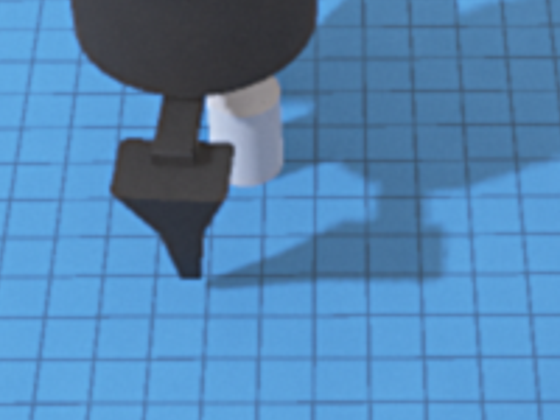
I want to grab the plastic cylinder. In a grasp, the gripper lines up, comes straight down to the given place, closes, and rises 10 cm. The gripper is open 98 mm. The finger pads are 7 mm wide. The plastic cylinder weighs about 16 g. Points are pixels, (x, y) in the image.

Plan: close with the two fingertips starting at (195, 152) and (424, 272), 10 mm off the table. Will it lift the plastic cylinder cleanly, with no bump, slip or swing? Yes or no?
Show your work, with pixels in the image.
Way in: clear.
The fingers overlap it by 25 mm from their tips.
They only catch its edge, so the first finger pushes it aside.
Answer: No
